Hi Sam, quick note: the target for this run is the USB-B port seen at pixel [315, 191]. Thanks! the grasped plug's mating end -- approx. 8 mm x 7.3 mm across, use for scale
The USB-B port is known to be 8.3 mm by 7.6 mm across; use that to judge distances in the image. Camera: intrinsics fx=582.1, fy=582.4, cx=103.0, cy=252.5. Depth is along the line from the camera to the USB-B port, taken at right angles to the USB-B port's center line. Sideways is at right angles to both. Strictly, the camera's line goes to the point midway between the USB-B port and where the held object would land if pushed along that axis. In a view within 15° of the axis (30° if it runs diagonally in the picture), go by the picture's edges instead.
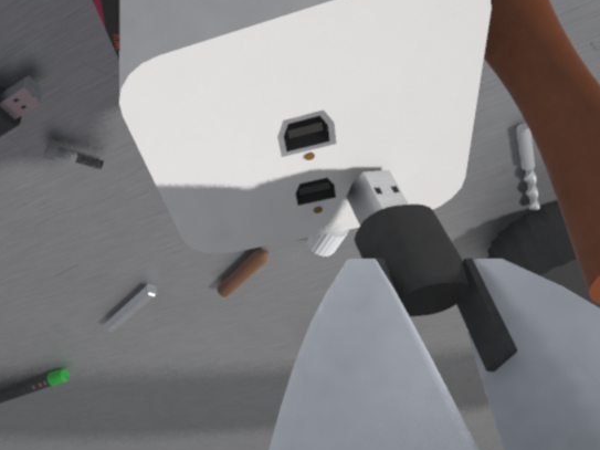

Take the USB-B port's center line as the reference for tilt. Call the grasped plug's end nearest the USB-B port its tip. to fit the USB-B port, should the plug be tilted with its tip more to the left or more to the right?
right
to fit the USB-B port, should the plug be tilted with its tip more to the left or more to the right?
right
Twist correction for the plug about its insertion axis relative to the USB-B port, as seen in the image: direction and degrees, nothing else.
counterclockwise 22°
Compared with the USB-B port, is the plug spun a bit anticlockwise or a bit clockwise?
clockwise
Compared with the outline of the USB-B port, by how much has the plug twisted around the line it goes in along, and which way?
Clockwise, 22°.
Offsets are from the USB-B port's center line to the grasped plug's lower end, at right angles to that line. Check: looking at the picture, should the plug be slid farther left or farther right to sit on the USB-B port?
Farther left
